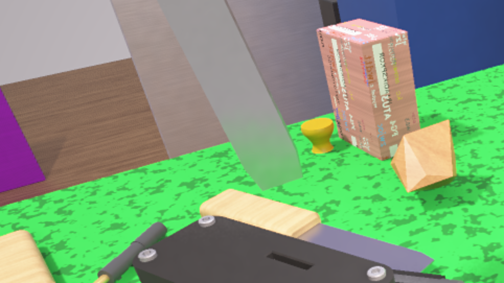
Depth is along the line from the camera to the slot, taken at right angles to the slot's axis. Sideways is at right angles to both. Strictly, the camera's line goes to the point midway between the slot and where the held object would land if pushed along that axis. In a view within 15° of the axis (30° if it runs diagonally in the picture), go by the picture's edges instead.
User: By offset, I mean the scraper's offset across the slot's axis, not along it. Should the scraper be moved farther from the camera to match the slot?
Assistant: No
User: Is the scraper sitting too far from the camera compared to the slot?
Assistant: Yes
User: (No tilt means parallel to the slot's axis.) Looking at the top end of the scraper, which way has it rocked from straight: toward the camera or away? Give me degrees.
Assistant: Away from the camera, 14°
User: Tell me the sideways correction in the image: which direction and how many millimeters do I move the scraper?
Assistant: Left, 4 mm
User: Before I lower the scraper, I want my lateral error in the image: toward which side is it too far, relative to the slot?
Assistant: The right.
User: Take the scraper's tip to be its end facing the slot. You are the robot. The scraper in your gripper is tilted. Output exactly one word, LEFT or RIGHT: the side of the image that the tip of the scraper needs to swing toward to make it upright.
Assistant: LEFT
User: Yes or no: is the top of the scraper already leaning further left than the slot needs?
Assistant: yes
